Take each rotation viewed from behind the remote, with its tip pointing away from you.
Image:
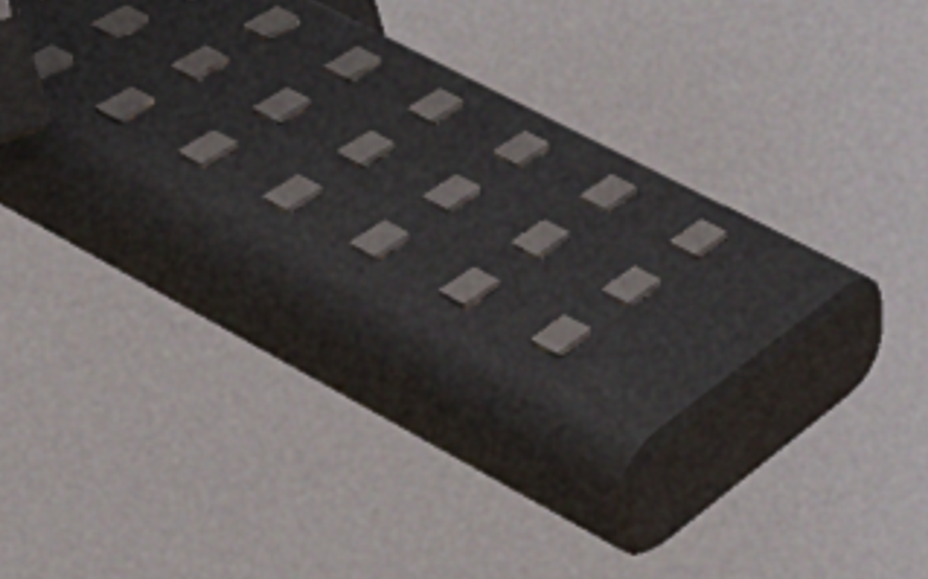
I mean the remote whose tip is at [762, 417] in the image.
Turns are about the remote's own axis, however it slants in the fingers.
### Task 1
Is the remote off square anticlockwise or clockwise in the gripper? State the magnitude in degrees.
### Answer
18° clockwise
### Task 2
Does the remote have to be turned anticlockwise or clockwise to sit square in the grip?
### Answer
anticlockwise
